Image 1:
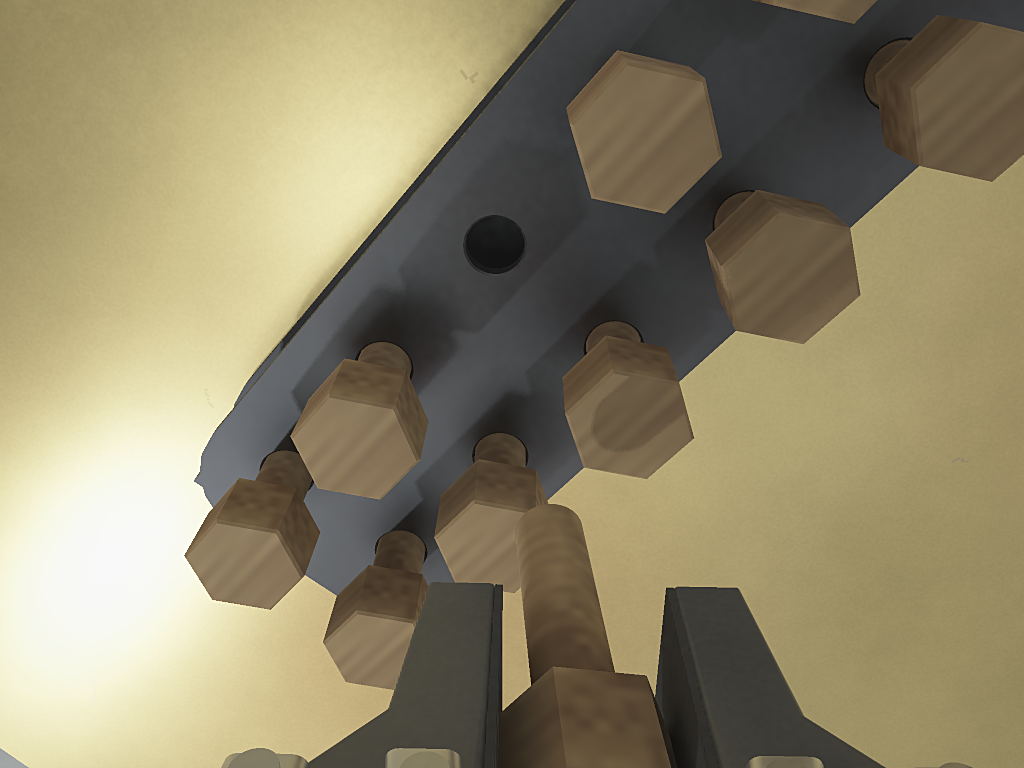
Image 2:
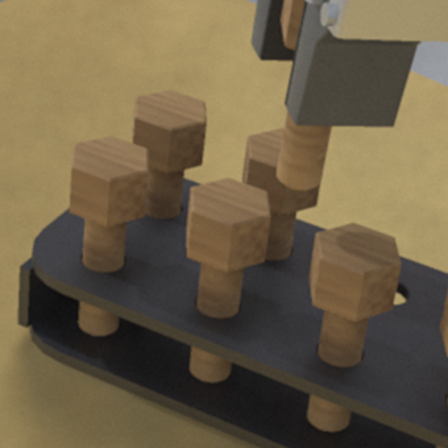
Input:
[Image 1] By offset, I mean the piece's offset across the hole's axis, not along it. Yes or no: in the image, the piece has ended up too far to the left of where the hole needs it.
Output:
No
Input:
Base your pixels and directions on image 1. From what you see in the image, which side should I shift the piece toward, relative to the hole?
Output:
The left
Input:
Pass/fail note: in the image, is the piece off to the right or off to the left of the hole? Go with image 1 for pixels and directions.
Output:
Off to the right
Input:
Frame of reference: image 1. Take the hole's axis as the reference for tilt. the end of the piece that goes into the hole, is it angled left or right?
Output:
left
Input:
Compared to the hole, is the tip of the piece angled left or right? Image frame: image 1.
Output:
Left.
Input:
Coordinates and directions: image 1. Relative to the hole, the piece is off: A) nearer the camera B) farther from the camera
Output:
B
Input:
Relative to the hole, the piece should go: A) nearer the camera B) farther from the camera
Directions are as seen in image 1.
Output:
A
